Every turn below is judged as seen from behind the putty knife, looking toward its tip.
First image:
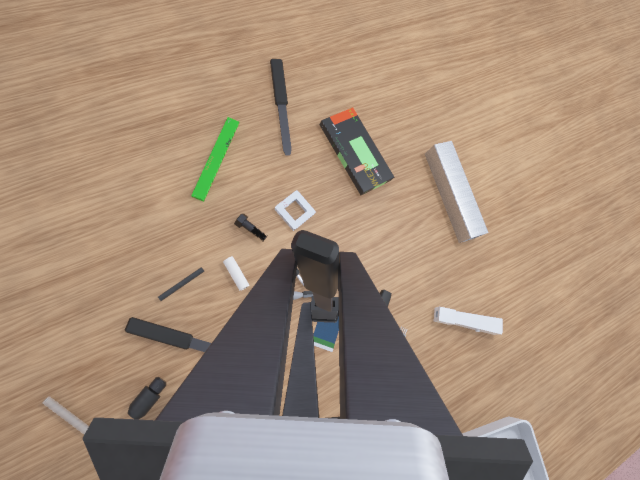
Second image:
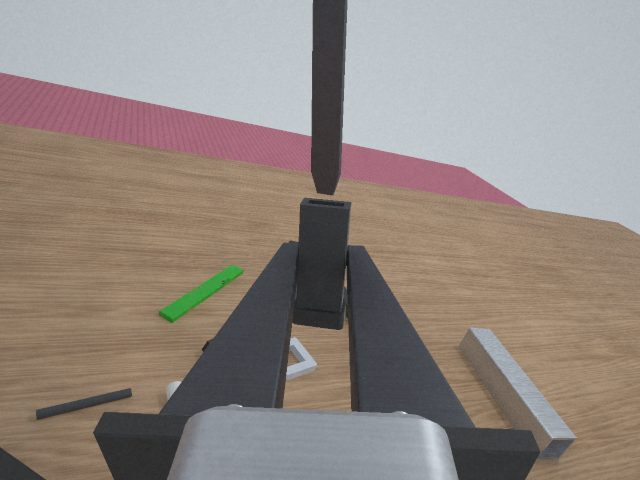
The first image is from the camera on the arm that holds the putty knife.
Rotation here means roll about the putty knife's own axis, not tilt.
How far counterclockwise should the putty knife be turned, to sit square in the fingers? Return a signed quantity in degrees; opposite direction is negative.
19.7
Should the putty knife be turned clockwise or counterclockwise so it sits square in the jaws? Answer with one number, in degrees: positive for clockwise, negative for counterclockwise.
-19.7
